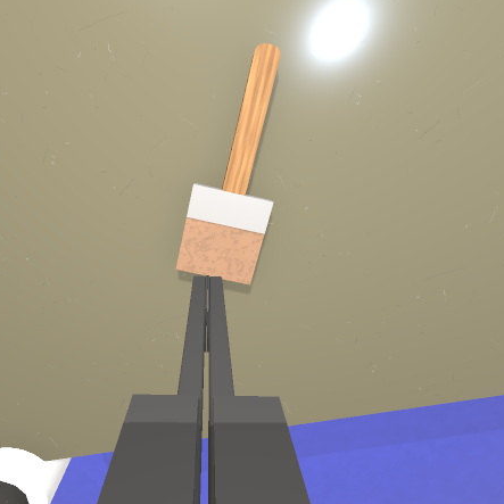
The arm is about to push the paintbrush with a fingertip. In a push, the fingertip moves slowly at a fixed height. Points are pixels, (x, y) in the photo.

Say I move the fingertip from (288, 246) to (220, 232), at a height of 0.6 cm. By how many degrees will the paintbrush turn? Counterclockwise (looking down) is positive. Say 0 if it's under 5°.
-22
